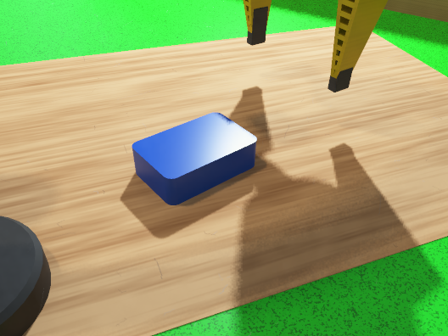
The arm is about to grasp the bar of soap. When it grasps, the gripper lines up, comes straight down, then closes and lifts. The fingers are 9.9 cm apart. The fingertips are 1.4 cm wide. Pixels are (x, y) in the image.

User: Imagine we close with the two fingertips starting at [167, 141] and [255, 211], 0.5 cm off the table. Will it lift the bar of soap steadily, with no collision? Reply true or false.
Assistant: true
